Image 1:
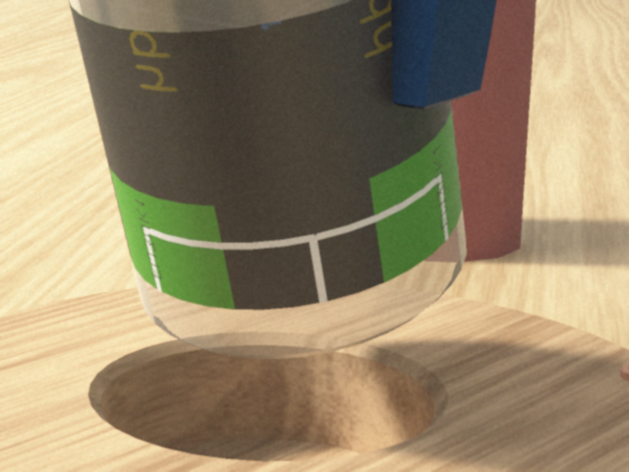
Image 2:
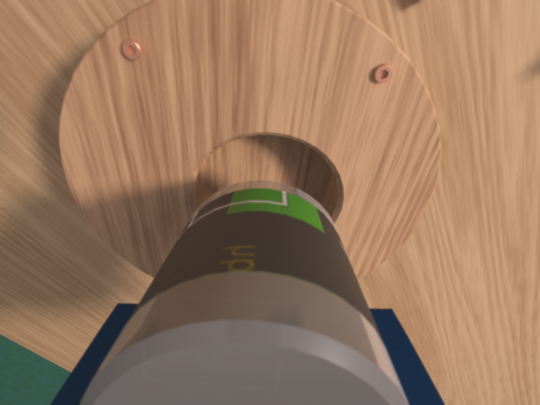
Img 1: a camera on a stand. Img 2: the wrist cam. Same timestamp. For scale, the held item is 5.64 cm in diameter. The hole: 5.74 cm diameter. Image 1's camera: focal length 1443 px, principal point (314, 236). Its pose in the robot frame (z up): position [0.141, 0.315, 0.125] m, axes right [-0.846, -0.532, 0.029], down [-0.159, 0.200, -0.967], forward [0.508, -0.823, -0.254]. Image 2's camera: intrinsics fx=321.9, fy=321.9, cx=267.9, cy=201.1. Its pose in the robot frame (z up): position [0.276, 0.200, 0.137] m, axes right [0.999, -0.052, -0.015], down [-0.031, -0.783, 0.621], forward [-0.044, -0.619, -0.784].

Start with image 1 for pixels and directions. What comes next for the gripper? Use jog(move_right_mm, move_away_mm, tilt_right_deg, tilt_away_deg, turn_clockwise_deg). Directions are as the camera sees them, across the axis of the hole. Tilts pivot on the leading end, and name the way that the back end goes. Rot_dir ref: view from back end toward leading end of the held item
jog(-5.4, -5.5, 10, 15, 0)

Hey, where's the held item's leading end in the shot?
(303, 271)

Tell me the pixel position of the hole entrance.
(269, 388)

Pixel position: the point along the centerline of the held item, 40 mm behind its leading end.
(266, 56)

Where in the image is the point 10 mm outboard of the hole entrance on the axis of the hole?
(270, 333)

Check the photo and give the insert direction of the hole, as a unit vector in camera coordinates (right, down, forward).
[-0.03, 0.97, 0.25]

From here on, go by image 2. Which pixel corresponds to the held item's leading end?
(261, 252)

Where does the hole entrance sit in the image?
(265, 202)

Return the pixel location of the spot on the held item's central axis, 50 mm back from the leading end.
(252, 365)

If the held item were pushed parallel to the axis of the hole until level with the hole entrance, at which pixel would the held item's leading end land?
(263, 217)

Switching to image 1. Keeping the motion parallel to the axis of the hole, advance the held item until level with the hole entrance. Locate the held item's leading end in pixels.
(300, 378)
